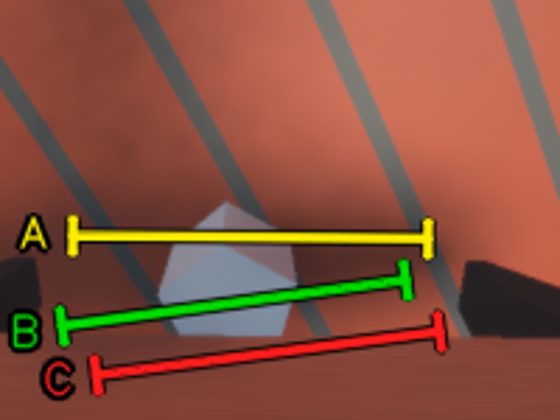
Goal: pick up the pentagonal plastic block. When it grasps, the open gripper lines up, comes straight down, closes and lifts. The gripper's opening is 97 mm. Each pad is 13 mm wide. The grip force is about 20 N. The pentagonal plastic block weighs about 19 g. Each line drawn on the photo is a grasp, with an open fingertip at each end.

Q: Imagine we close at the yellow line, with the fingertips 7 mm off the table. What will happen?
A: It's held firmly, and lifts cleanly.
